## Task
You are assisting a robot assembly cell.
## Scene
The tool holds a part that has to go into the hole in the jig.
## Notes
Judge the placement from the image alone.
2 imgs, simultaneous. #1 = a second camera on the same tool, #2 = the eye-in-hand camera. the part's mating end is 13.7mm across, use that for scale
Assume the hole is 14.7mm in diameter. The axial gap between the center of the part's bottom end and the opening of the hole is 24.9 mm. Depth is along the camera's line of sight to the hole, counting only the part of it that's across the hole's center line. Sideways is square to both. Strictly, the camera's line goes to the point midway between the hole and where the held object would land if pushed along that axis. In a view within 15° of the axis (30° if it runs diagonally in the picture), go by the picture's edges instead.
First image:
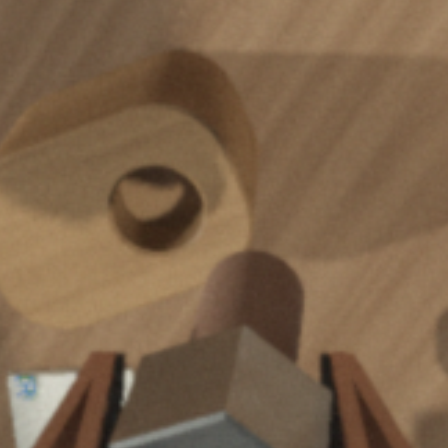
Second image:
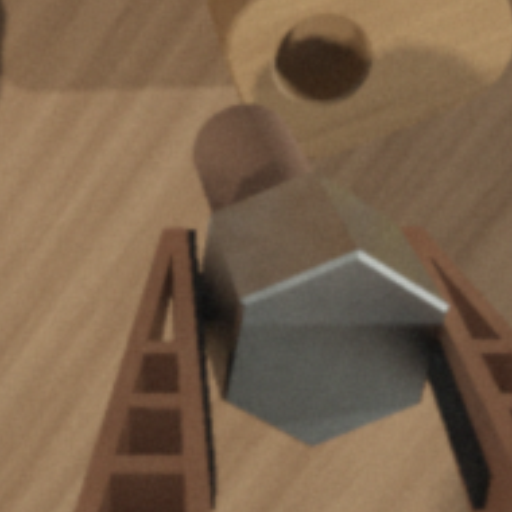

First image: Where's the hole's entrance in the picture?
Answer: (157, 211)

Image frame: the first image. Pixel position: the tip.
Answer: (255, 289)

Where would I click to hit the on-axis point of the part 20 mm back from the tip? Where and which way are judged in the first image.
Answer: (238, 372)

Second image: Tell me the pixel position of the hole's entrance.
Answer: (321, 61)

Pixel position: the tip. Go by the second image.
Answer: (239, 142)

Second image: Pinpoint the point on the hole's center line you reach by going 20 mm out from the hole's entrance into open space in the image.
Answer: (351, 118)

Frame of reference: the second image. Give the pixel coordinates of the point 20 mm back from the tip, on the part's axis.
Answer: (273, 219)

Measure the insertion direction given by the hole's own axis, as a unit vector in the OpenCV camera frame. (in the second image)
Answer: [-0.03, -0.44, 0.90]

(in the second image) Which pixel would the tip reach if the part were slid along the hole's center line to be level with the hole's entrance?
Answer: (217, 67)

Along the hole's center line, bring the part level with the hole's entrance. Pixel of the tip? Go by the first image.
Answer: (261, 211)

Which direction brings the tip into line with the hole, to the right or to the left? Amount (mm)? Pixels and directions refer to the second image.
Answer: Right, 15.4 mm

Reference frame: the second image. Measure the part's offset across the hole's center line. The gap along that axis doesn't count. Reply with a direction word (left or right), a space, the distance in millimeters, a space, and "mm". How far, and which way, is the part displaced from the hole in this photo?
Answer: left 15.4 mm

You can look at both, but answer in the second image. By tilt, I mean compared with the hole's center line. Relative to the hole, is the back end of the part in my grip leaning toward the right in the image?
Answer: Yes

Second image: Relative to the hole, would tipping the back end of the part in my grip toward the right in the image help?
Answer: No
